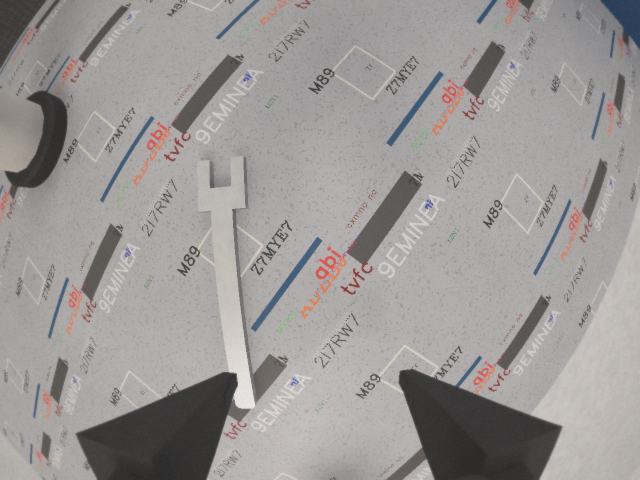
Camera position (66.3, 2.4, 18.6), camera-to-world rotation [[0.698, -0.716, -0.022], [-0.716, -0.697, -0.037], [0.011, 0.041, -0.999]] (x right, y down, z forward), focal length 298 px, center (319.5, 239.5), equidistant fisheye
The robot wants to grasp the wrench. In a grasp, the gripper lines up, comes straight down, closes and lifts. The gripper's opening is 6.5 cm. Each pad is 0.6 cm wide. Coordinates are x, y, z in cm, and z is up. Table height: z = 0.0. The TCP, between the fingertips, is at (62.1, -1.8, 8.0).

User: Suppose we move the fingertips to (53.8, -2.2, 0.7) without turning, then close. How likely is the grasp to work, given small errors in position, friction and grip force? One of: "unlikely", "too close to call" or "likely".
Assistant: too close to call

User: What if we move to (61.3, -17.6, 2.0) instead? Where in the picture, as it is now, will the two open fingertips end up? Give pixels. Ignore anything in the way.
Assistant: (417, 462) and (489, 446)
